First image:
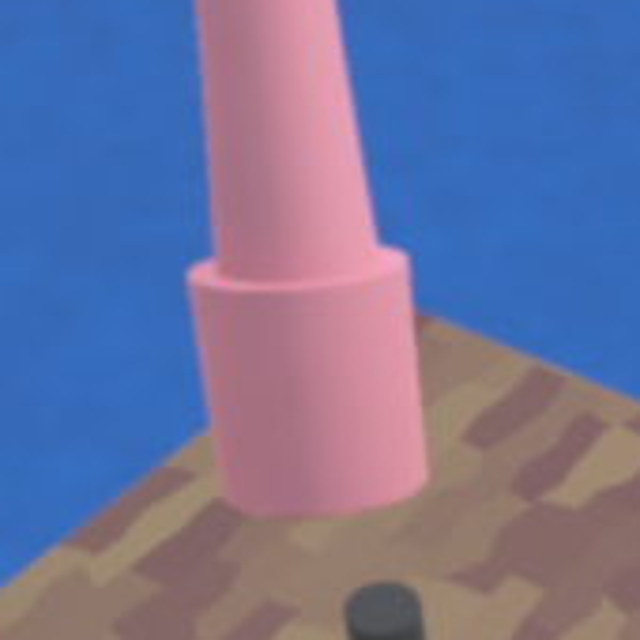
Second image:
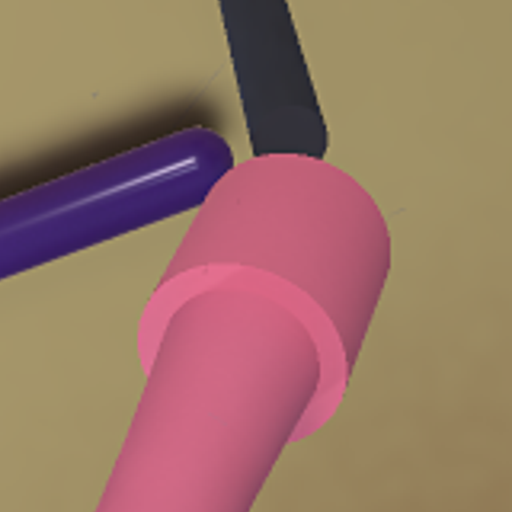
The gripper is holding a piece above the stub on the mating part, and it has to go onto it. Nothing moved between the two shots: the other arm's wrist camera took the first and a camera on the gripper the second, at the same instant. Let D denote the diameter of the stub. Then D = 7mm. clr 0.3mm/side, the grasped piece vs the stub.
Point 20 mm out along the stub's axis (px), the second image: (319, 251)
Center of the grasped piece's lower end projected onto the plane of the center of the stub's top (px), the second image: (277, 180)
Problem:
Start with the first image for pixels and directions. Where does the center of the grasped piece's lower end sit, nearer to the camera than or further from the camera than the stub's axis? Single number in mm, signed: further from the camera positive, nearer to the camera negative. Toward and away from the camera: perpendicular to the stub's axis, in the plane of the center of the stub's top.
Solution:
+1.9
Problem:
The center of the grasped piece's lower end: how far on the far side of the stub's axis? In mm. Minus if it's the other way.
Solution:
+1.9
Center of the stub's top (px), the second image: (290, 142)
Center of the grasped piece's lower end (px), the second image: (293, 244)
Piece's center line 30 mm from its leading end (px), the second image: (196, 455)
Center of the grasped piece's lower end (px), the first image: (325, 487)
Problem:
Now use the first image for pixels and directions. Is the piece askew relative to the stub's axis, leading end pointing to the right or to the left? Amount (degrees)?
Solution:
Left, 2°
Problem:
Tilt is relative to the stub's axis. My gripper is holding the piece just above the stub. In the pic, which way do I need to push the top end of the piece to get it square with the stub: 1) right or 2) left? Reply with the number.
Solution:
2
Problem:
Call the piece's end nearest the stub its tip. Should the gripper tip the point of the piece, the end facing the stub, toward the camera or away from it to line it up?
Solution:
Away from it
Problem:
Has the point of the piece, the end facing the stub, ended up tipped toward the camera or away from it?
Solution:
Toward the camera
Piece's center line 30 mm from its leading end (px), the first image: (276, 91)
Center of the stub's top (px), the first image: (382, 607)
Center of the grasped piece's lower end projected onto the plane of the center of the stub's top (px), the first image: (344, 598)
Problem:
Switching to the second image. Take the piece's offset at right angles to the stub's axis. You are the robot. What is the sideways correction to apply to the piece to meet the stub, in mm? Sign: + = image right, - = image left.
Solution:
+2.0 mm
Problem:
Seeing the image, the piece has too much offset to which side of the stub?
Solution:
The left
